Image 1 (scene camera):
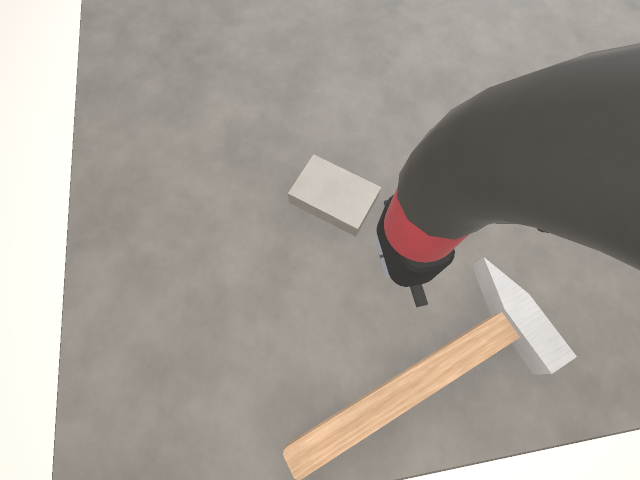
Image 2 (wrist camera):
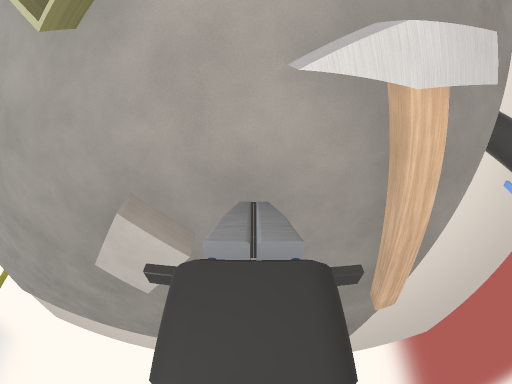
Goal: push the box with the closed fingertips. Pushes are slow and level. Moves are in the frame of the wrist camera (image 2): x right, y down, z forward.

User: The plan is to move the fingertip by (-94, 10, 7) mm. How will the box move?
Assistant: It slides, and turns counterclockwise by about 25° (seen from above).

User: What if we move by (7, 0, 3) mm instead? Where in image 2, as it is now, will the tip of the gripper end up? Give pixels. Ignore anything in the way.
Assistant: (265, 211)
